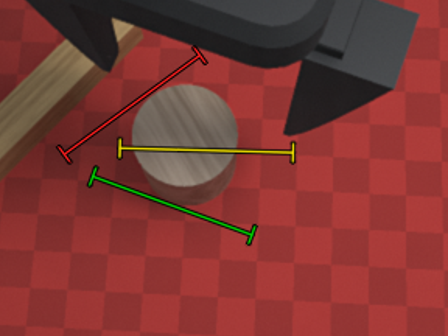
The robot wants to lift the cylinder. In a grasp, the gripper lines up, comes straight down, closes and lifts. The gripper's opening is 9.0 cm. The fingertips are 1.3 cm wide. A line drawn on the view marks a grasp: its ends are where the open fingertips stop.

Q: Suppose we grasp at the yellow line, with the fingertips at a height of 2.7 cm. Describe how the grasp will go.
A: It's held firmly, and lifts cleanly.
